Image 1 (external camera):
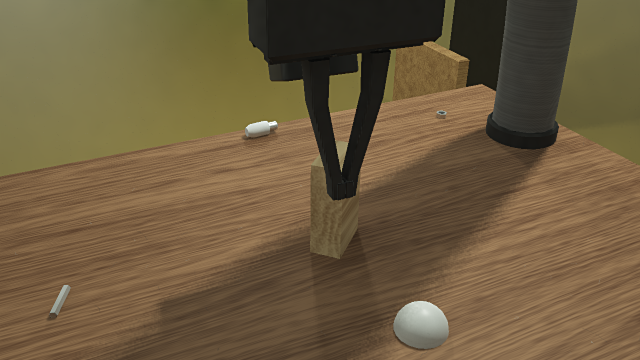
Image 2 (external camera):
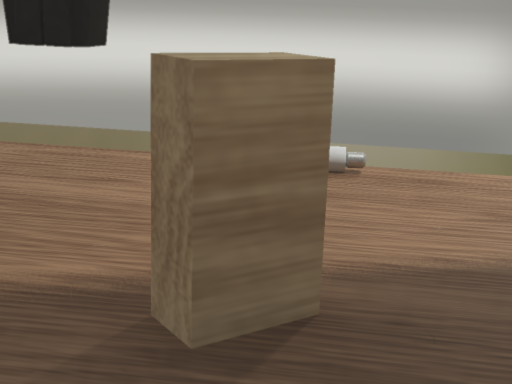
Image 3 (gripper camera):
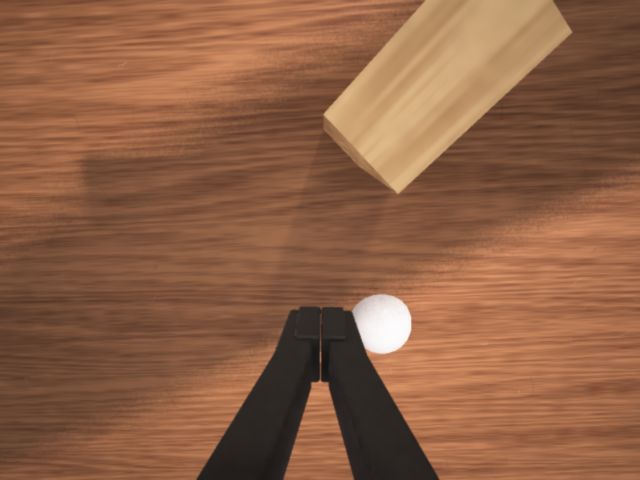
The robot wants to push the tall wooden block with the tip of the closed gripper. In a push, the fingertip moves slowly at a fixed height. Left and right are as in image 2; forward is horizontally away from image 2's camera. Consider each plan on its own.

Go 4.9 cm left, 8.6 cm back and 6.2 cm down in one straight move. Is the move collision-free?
Yes.

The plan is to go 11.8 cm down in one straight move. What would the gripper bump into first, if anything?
The tall wooden block

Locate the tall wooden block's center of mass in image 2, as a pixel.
(239, 191)

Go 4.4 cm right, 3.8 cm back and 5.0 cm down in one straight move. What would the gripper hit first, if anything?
Nothing

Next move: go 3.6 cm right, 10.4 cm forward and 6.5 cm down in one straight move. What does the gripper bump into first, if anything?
The tall wooden block

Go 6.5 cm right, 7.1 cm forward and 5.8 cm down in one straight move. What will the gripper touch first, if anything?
The tall wooden block
